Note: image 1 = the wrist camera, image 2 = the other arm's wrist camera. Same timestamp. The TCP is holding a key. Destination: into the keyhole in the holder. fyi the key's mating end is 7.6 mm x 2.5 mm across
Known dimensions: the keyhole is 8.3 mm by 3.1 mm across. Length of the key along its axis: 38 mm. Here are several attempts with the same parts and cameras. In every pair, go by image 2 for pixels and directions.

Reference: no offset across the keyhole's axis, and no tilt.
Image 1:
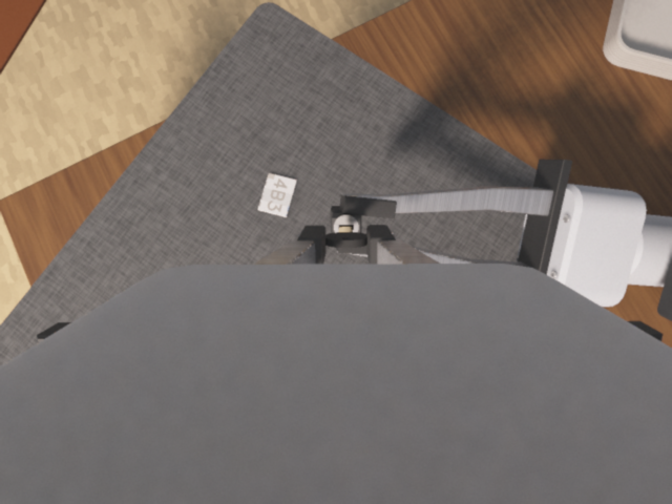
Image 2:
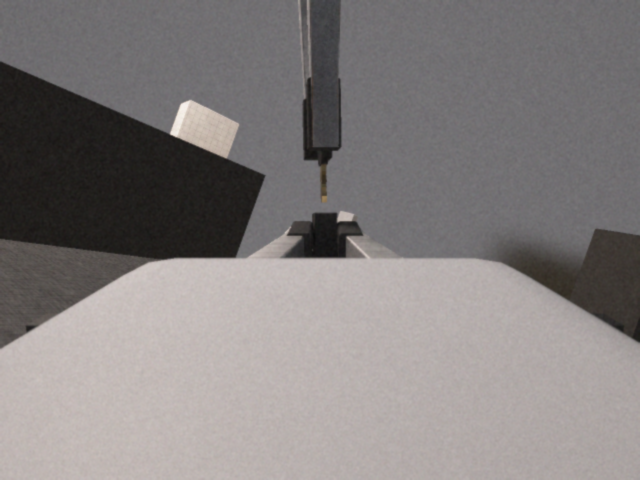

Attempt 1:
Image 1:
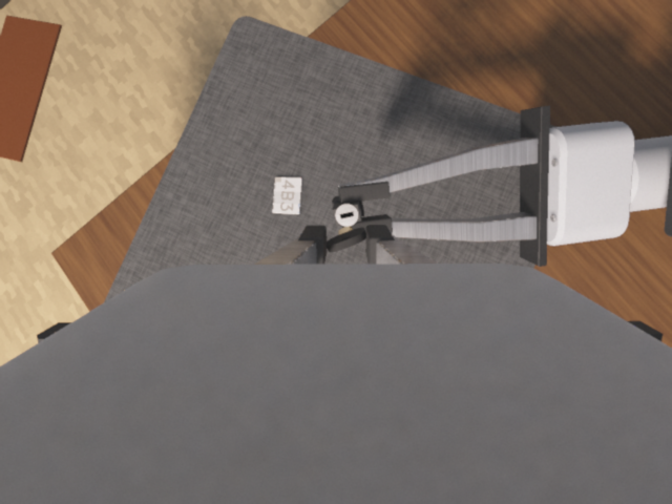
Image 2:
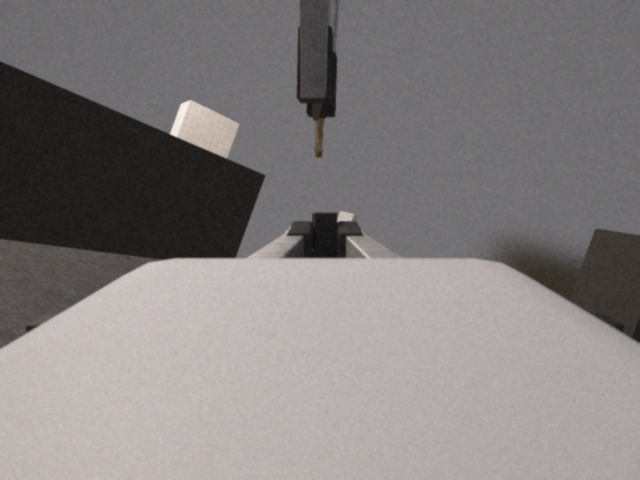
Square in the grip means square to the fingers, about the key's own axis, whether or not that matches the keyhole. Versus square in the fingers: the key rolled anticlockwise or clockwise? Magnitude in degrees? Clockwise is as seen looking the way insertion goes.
20.7 deg anticlockwise
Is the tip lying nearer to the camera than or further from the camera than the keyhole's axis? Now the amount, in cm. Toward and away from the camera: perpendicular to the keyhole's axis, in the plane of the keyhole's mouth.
0.0 cm
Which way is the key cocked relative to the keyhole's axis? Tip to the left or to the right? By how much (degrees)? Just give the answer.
2.8 deg left
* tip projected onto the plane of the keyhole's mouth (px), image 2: (319, 212)
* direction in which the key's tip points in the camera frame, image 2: [-0.03, 1.00, 0.09]

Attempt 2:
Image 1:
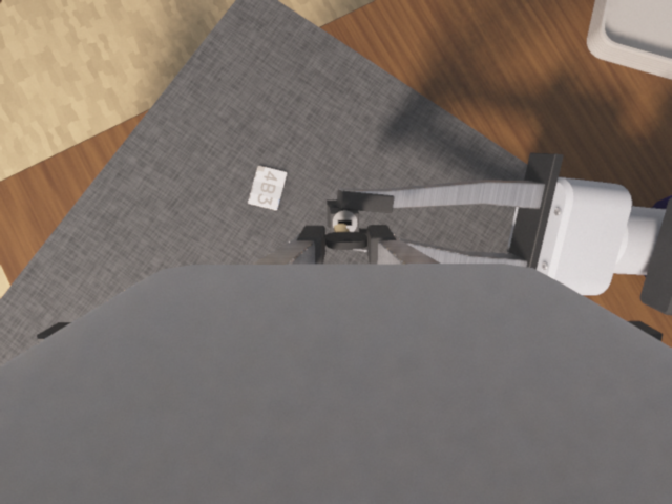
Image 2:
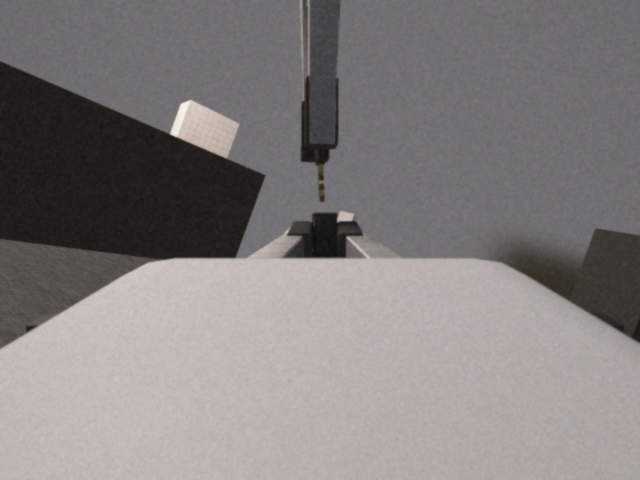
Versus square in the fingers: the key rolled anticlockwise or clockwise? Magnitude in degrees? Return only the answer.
0.2 deg clockwise
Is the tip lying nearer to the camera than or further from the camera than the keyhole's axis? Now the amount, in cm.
0.3 cm further
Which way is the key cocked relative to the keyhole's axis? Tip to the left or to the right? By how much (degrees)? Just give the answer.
1.6 deg right
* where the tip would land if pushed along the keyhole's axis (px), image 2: (322, 212)
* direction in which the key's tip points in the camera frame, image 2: [0.05, 0.99, 0.11]

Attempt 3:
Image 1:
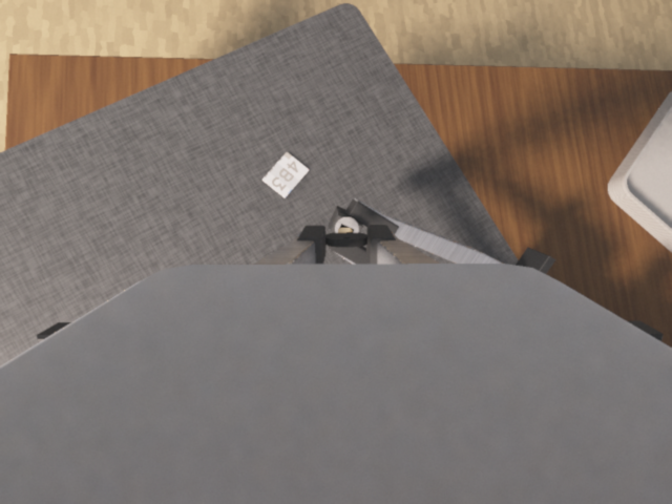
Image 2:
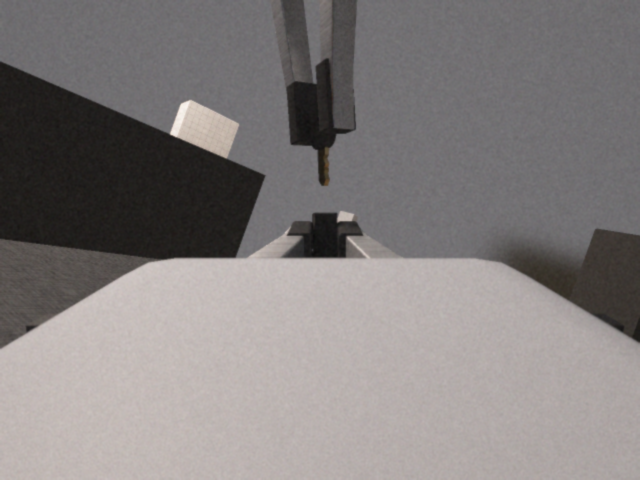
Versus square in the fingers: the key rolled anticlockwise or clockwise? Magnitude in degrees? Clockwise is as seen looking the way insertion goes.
0.0 deg
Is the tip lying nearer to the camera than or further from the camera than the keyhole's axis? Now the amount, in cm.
0.2 cm further
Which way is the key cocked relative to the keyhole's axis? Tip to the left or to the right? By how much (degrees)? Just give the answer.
1.2 deg right
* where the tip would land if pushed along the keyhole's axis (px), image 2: (325, 212)
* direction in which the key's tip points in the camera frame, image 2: [0.04, 1.00, 0.05]

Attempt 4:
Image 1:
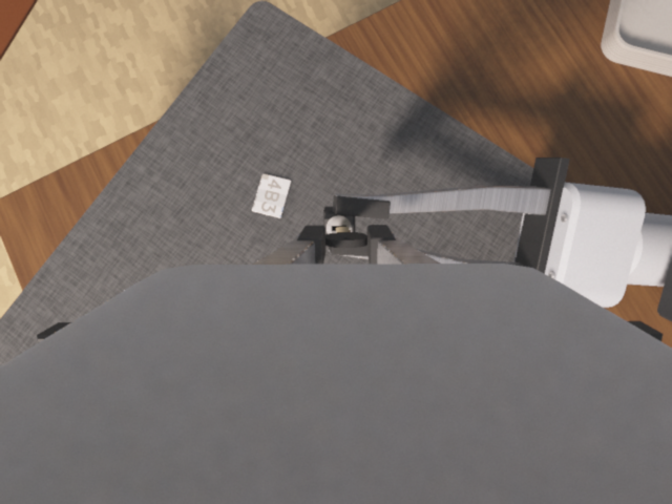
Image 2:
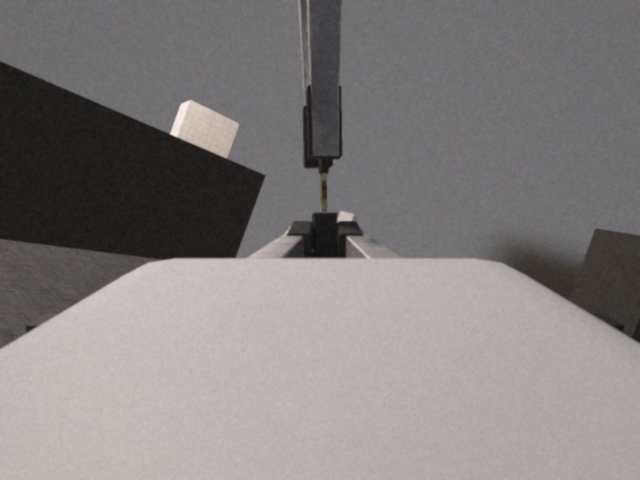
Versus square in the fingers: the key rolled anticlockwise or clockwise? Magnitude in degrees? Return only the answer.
0.0 deg
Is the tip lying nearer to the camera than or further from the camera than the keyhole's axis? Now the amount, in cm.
0.2 cm nearer
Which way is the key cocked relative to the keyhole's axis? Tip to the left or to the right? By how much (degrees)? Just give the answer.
0.3 deg left
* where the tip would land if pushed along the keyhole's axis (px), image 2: (324, 212)
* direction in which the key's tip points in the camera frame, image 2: [0.01, 0.99, 0.11]
